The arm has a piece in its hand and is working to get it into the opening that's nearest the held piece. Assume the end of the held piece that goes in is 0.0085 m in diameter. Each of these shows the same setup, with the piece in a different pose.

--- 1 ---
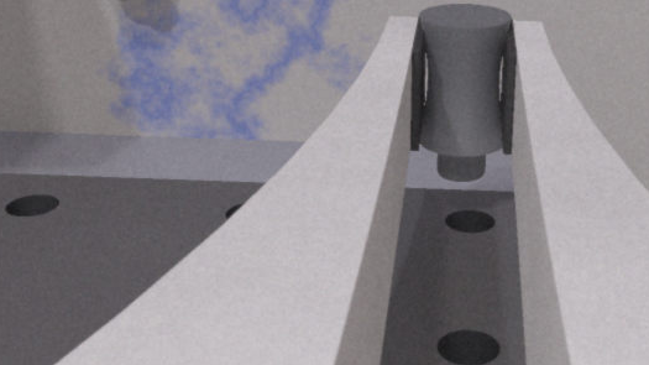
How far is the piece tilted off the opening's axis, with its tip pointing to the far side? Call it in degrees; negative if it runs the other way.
0

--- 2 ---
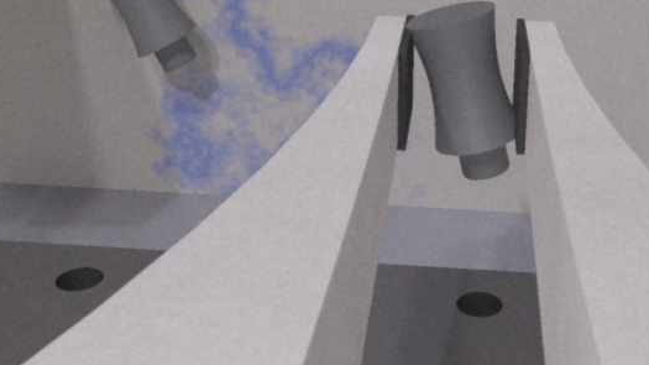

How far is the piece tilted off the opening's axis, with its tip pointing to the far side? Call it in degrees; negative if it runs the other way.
-2
